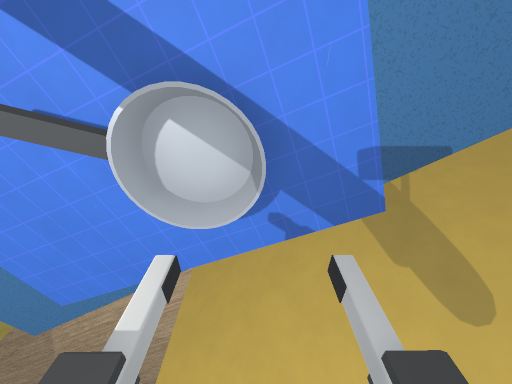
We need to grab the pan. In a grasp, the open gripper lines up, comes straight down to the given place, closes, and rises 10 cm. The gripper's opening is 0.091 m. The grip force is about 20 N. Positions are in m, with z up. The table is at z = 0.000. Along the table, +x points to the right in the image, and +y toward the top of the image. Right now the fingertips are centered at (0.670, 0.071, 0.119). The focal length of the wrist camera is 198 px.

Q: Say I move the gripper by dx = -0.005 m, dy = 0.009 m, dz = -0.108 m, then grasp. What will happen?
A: It swings in the fingers, since they grip too far from its center of mass.

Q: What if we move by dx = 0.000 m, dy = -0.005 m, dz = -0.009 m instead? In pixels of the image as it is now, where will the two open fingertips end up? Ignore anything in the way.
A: (185, 256) and (323, 256)

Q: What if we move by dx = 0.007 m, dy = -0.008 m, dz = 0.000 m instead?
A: (193, 271) and (338, 271)

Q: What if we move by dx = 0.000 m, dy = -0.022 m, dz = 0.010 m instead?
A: (180, 301) and (328, 301)

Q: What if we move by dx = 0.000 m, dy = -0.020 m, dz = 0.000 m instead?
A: (185, 284) and (323, 284)
